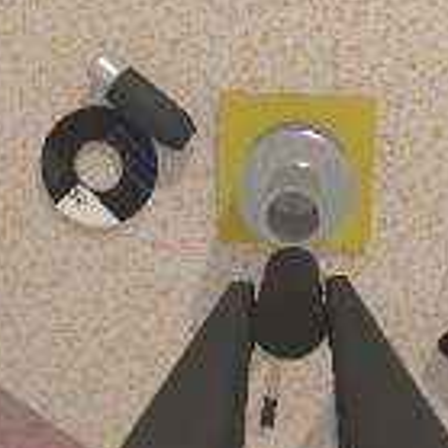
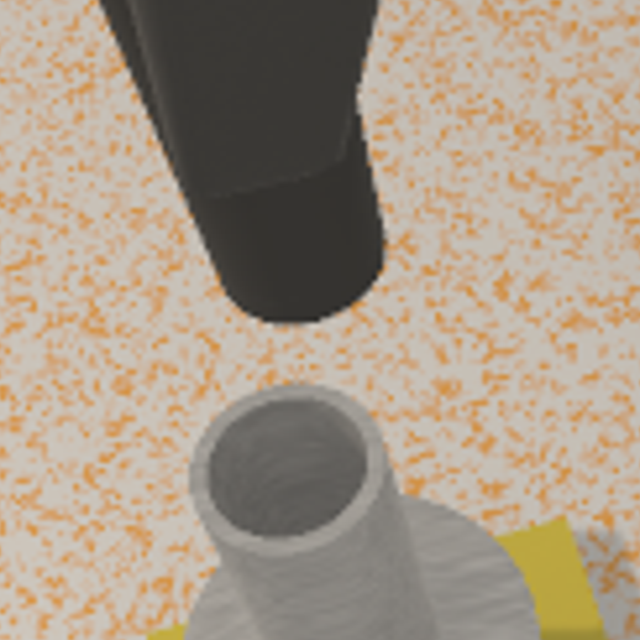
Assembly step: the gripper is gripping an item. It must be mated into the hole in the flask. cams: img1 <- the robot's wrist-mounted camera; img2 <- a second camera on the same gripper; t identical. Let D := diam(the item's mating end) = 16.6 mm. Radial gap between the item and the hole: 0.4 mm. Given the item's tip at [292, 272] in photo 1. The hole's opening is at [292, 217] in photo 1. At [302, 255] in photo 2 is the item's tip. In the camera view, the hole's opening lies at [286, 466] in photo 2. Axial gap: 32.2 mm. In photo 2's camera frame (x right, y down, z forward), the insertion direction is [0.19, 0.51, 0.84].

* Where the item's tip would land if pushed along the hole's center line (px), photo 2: [360, 440]
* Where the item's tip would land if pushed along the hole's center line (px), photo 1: [294, 242]
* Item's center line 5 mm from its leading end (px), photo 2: [291, 221]
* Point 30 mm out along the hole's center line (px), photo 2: [221, 299]

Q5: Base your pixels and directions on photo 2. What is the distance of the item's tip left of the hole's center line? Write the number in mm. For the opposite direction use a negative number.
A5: -8.2
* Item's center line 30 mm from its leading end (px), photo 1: [290, 310]
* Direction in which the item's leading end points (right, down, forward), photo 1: [0.00, -0.20, 0.98]
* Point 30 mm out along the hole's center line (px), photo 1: [291, 242]
